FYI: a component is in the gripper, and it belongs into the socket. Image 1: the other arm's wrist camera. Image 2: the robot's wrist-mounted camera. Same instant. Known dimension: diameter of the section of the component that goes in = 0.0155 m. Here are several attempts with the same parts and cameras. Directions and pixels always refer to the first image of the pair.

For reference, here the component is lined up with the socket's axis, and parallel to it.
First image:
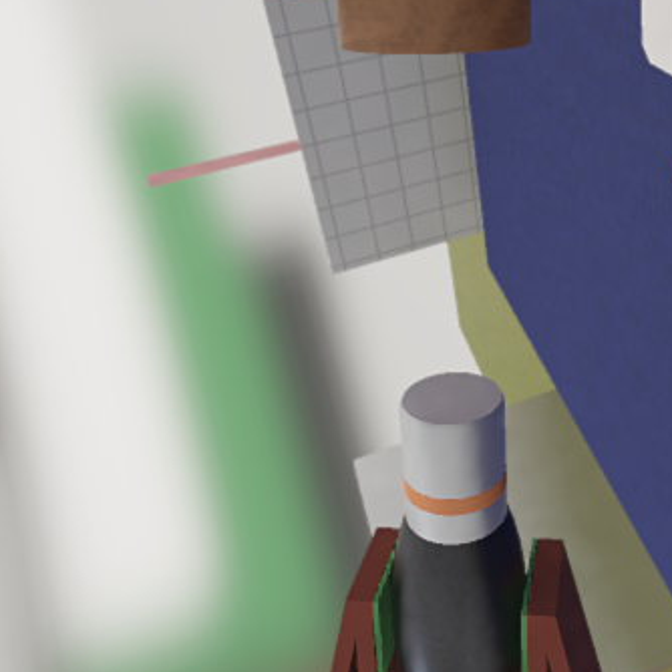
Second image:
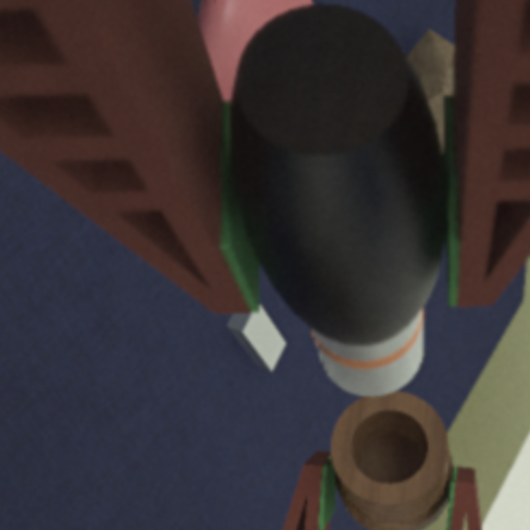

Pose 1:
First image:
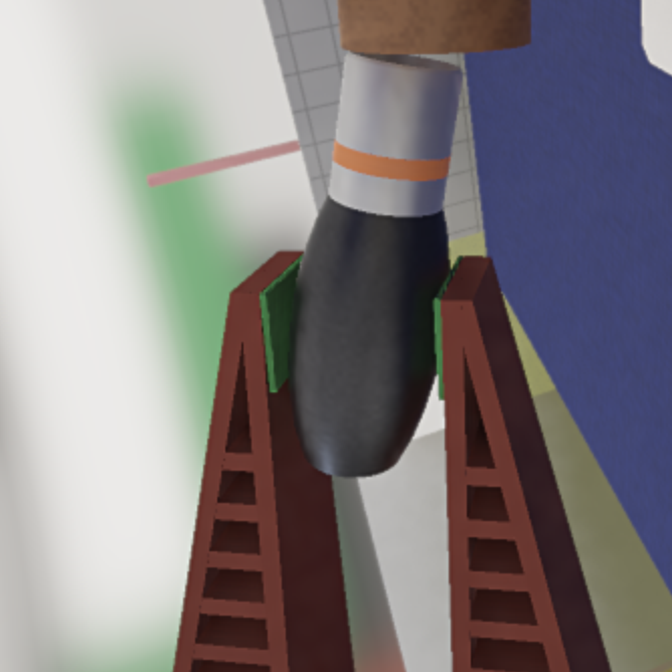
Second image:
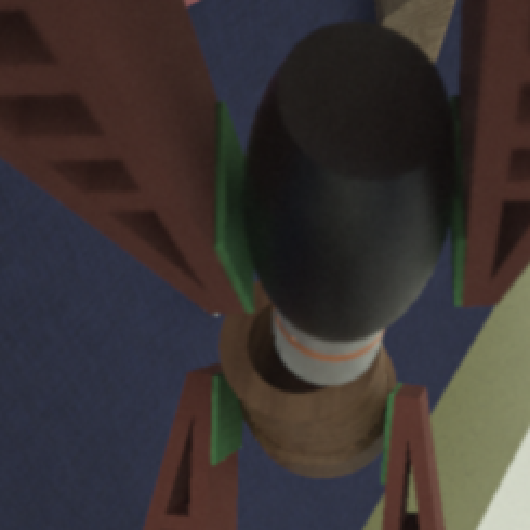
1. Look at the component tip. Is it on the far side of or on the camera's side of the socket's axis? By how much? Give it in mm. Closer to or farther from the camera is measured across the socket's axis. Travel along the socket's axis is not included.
far side, 1.1 mm
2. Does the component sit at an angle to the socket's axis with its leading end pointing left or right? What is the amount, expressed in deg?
right, 11 deg
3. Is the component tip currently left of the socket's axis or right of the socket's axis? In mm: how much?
left, 4.2 mm
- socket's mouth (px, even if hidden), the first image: (437, 43)

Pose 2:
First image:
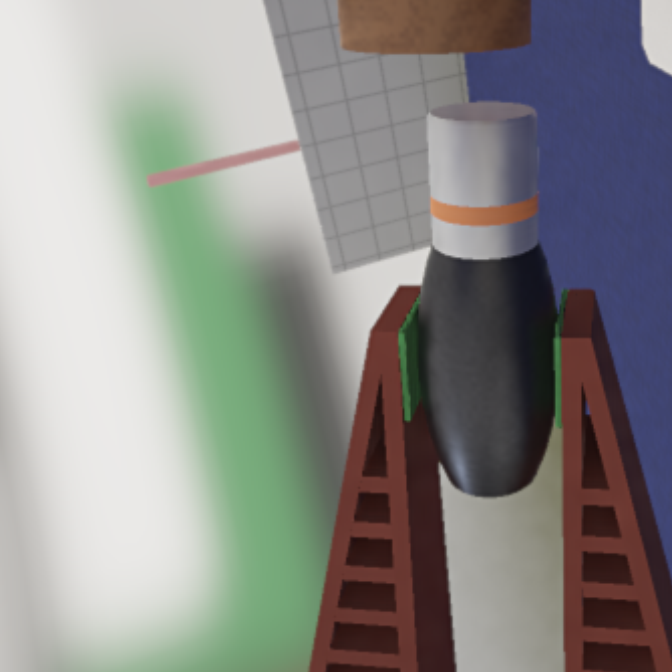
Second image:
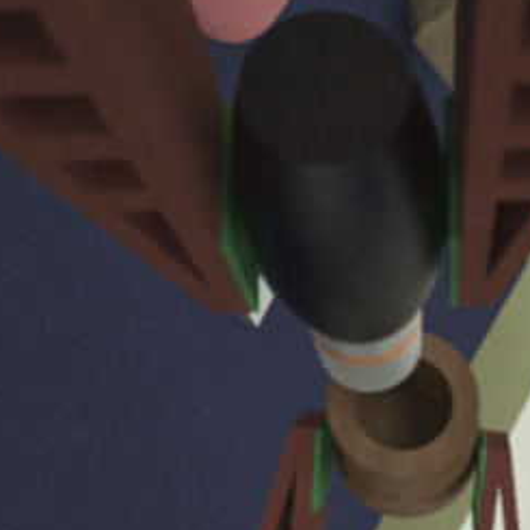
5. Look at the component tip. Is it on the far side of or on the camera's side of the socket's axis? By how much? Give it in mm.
far side, 5.0 mm
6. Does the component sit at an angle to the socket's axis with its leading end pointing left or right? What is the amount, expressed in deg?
0 deg
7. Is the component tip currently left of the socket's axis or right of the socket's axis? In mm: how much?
right, 5.7 mm
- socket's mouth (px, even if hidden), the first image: (437, 43)

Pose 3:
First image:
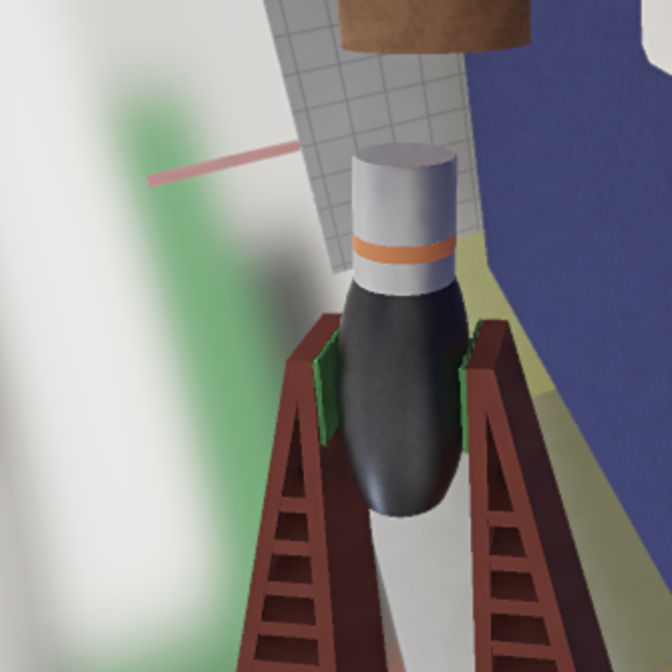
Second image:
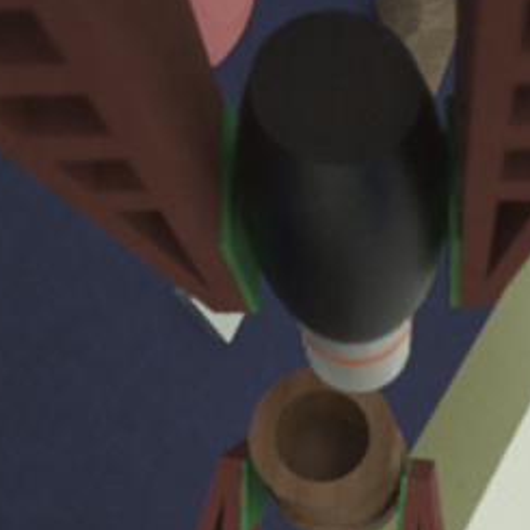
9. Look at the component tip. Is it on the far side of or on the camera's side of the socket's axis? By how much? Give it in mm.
far side, 10.7 mm
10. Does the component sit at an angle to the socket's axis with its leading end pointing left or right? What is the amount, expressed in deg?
right, 3 deg
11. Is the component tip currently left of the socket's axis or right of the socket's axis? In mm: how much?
left, 5.1 mm
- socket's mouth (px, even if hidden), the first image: (437, 43)

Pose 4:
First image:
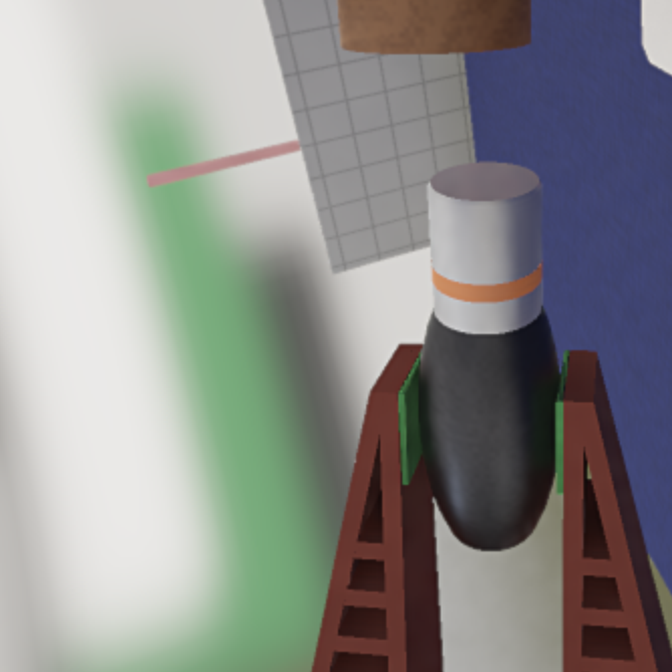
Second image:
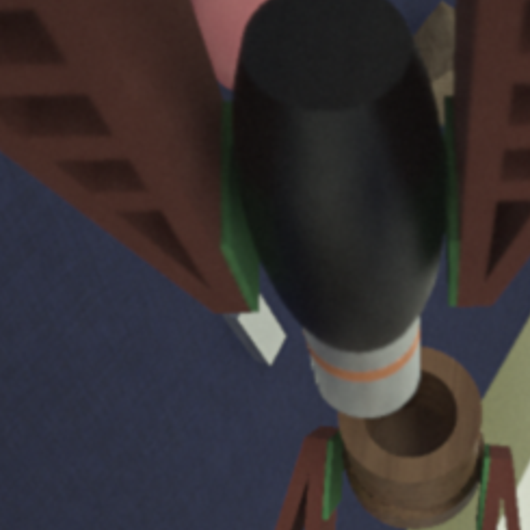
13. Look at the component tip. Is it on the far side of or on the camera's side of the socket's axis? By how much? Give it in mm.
camera's side, 1.5 mm
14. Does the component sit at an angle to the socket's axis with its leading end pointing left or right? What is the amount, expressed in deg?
0 deg
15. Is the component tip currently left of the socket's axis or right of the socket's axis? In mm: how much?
right, 5.6 mm
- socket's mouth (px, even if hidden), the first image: (437, 43)
